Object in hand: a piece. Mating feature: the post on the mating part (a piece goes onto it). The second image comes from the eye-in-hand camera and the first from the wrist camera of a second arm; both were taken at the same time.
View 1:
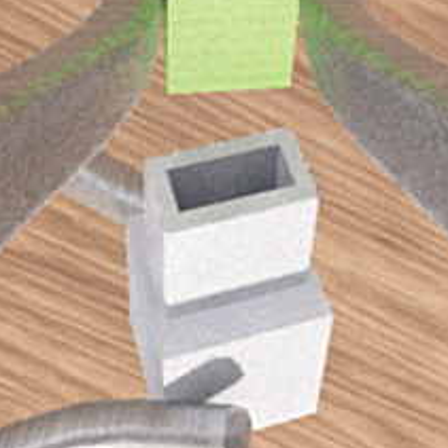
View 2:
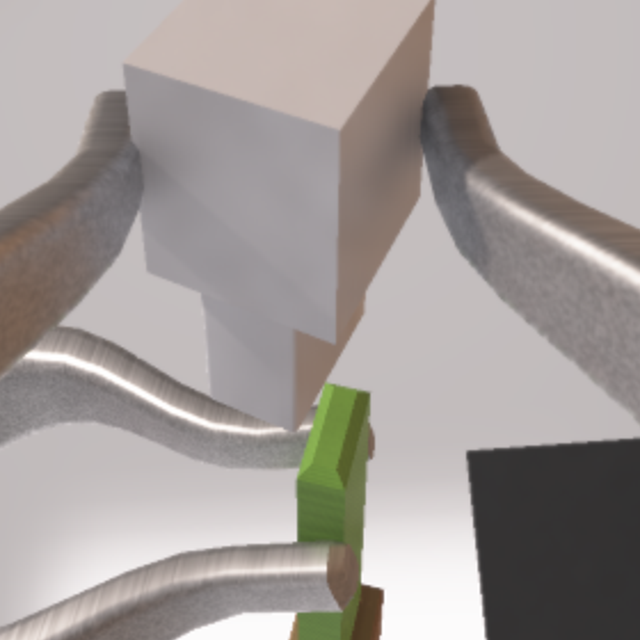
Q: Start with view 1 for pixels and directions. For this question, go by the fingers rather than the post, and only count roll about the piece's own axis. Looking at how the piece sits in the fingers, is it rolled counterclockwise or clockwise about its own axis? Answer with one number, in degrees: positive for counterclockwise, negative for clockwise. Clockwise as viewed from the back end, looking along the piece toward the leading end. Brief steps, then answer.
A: Across its leading end, its midline runs from (152, 195) to (306, 159)
Square in the fingers, that would run from (152, 164) to (310, 190)
So it's rolled about 27° clockwise
Answer: -27
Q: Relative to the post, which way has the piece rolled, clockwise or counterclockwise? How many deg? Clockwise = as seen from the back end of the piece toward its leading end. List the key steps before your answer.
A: Across its leading end, its midline runs from (152, 195) to (306, 159)
Matched to the post, that would run from (150, 182) to (309, 172)
So it's rolled about 11° clockwise
Answer: clockwise, 11°
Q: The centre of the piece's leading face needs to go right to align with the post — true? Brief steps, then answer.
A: Leading end at (230, 177), post at (226, 79)
Gap along the axis ≈ 14.3 mm
Pushed straight on, it lands at (234, 116)
Its miss has a component of 10.0 px right
Scale that way ≈ 6.99 px/mm
Offset = 10.0 / 6.99 = 1.4 mm
Answer: no
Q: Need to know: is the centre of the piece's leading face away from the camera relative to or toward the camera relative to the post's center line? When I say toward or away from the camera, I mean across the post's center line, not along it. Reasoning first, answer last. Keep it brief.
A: View 1: leading end at (230, 177), post at (226, 79)
View 2: leading end at (289, 352), post at (335, 426)
Let g be the gap along the axis, d the offset away from view 1's camera, and s the offset to the right in view 1
s ≈ 1.4 mm
In view 1 it looks 14.5 mm out along the axis: 0.65 g - 0.76 d + 0.01 s = 14.5
In view 2 it looks -6.7 mm across the axis (right is positive): 1.0 d + 0.07 s = -6.7
Solving: g = 14.3 mm, d = -6.8 mm
Answer: toward
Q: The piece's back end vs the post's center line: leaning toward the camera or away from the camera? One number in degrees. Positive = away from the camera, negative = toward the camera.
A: 0
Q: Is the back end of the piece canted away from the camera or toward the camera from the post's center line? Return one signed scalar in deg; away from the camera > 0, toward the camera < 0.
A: 0
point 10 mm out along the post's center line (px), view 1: (224, 122)
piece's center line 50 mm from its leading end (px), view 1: (221, 344)
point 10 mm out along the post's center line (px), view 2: (336, 384)
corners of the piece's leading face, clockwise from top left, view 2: (283, 279), (366, 310), (295, 435), (206, 398)
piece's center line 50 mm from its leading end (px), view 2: (285, 77)
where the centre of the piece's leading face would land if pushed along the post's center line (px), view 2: (290, 414)
